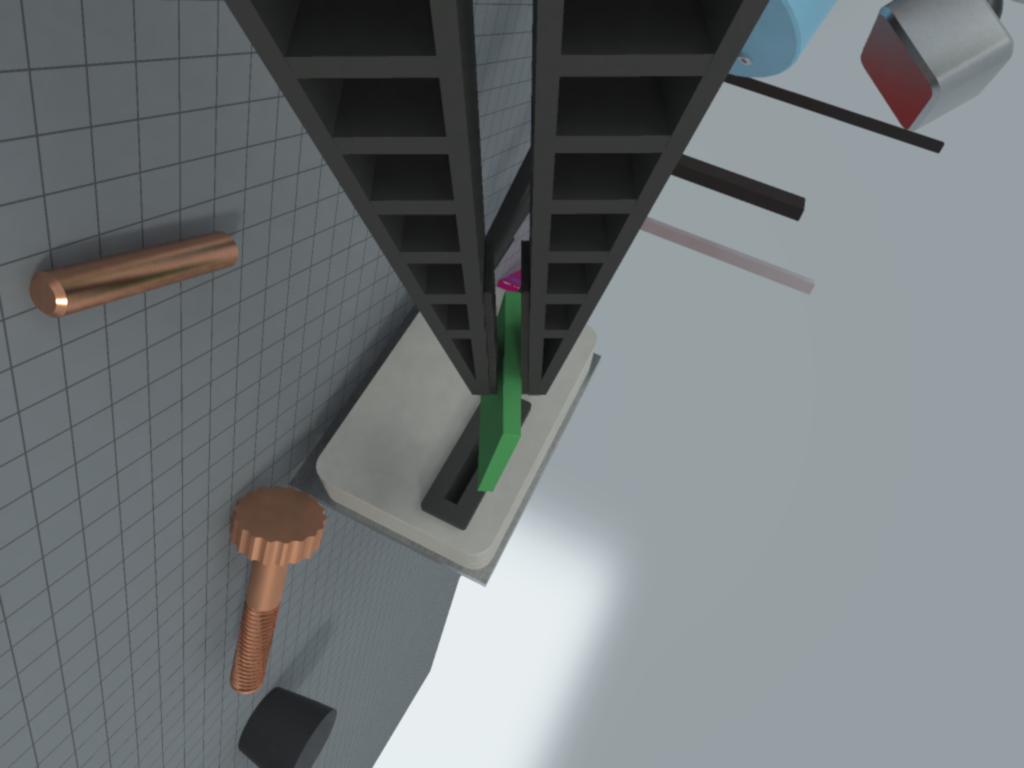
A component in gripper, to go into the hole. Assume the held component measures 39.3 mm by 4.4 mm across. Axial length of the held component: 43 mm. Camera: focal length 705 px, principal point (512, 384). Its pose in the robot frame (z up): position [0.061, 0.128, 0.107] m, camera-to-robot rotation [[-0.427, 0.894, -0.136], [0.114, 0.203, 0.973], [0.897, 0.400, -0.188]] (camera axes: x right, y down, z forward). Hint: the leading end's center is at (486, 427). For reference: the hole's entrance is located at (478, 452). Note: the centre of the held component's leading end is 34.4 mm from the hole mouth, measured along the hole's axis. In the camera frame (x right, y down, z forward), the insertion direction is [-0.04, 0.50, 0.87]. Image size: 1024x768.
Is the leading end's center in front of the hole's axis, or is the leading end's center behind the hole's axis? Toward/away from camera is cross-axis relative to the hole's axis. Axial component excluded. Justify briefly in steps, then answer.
Leading end at (486, 427), hole at (478, 452)
Gap along the axis ≈ 34.4 mm
Pushed straight in, it lands at (486, 472)
Its miss has a component of 20.0 px toward the viewer
Scale that way ≈ 2.71 px/mm
Offset = 20.0 / 2.71 = 7.4 mm
Answer: in front

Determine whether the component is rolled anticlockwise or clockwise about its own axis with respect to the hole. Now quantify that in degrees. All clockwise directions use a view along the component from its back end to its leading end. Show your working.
Across its leading end, its midline runs from (479, 426) to (494, 428)
Matched to the hole, that would run from (480, 424) to (493, 430)
So it's rolled about 26° anticlockwise
Answer: anticlockwise, 26°

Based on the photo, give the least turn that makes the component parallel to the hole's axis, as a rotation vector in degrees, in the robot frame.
[8, -3, 0]

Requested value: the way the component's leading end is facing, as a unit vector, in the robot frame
[0.34, 0.93, -0.15]

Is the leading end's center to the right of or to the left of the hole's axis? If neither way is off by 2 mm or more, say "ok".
right

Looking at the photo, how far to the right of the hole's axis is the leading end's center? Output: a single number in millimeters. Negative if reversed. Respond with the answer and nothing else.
2.7

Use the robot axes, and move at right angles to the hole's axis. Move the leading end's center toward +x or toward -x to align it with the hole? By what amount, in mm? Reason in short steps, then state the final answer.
Move to the right ≈ -2.7 mm, along [-0.43, 0.16, 0.89]
Move away from the viewer ≈ 7.4 mm, along [-0.84, 0.30, -0.45]
x: -2.7 × -0.43 + 7.4 × -0.84 = -5.1 mm
Answer: -x, 5.1 mm

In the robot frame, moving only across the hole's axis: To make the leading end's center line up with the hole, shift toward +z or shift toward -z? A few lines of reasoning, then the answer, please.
Move to the right ≈ -2.7 mm, along [-0.43, 0.16, 0.89]
Move away from the viewer ≈ 7.4 mm, along [-0.84, 0.30, -0.45]
z: -2.7 × 0.89 + 7.4 × -0.45 = -5.7 mm
Answer: -z

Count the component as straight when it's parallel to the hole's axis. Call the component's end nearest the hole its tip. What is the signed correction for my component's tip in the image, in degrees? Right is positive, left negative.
8°

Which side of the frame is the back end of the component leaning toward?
Right

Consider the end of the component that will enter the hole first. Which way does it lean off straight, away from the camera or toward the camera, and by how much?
Away from the camera, 4°

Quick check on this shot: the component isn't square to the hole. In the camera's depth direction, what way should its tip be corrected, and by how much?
Toward the camera, 4°
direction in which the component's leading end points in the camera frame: [-0.17, 0.43, 0.89]
